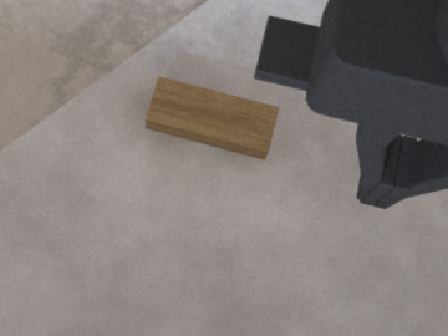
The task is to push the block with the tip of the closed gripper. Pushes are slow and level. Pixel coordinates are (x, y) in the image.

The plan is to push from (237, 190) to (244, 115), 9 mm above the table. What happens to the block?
It slides, and turns counterclockwise by about 40° (seen from above).
